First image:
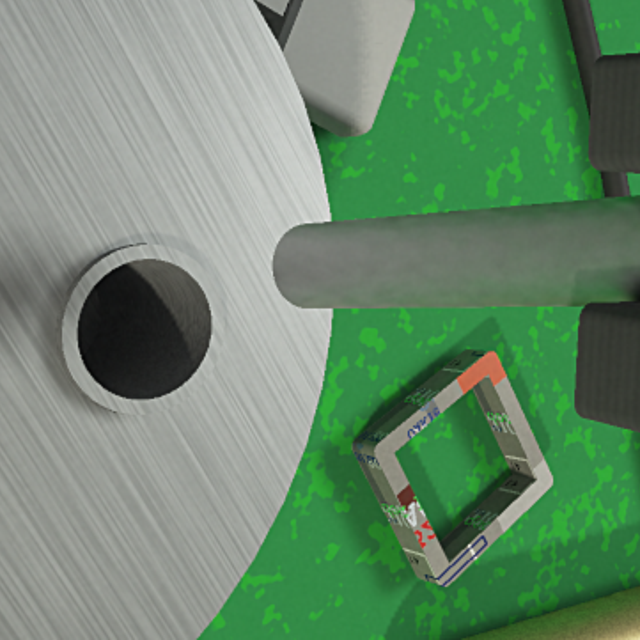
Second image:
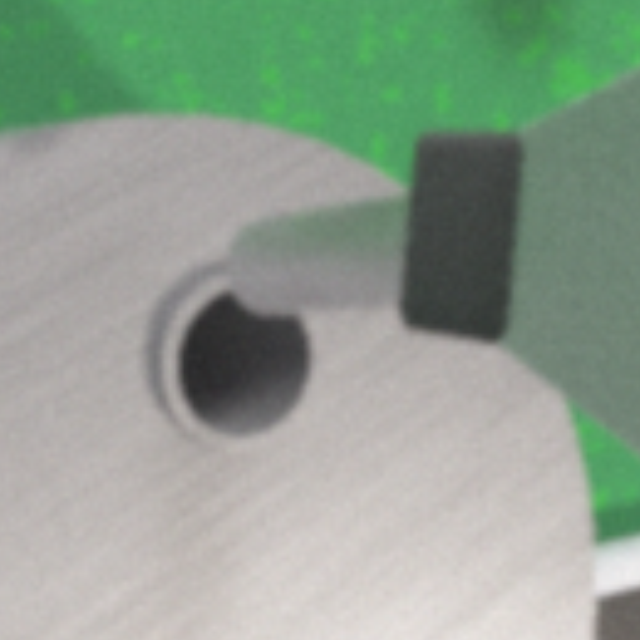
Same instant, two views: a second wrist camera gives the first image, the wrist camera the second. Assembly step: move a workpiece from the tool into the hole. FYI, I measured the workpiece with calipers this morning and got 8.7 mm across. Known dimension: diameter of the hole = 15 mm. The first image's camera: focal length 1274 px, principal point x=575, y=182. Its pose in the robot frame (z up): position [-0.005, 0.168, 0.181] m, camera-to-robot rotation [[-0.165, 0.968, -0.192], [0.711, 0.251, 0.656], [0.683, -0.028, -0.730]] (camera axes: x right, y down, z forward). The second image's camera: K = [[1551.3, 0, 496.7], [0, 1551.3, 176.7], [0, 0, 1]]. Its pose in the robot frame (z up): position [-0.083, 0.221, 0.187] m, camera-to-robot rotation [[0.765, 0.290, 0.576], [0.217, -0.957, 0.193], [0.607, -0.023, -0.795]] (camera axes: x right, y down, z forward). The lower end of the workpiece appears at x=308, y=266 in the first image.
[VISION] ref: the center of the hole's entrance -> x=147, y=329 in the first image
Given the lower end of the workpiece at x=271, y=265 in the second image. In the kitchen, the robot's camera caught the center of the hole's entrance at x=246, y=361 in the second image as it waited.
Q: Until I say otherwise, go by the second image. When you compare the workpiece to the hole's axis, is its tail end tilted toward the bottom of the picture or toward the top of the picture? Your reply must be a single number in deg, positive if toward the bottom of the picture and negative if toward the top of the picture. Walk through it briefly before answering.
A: Leading end at x=271, y=265
20 mm back along its center line: x=388, y=252
If it were straight, that would be at x=397, y=271
The difference has a component of 18.4 px toward the top of the picture
At about 12.88 px/mm, that's 18.4 / 12.88 = 1.4 mm
Its tail end leans asin(1.4 / 20) = 4° that way, so its leading end points toward the bottom of the picture
Final answer: -4

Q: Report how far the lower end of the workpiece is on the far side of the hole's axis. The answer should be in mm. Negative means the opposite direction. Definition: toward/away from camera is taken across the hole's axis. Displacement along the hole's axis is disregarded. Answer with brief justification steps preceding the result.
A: The second image: leading end at x=271, y=265, hole at x=246, y=361
The first image: leading end at x=308, y=266, hole at x=147, y=329
Let g be the gap along the axis, d the offset away from the second image's camera, and s the offset downward in the second image
s ≈ -9.0 mm
In the second image it looks 0.8 mm out along the axis: 0.48 g + 0.88 d + 0.05 s = 0.8
In the first image it looks -8.4 mm across the axis (down is positive): 1.0 d + 0.1 s = -8.4
Solving: g = 16.4 mm, d = -7.5 mm
Final answer: -7.5

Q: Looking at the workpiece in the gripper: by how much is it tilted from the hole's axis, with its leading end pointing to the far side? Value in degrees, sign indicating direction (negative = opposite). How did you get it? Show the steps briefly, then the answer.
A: If it were straight, the workpiece would be seen about 29° from end-on
It's seen about 27° from end-on
Its tail end leans 29 - 27 = 2° to the near side, so its leading end points to the far side
Final answer: 2
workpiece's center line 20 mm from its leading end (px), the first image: x=438, y=259
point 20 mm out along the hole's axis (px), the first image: x=239, y=340
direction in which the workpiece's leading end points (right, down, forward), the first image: [-0.74, 0.07, 0.67]
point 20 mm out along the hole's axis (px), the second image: x=354, y=377
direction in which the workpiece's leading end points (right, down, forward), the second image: [-0.57, 0.10, 0.81]
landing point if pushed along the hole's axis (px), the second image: x=187, y=262
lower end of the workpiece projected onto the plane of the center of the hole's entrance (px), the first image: x=230, y=263
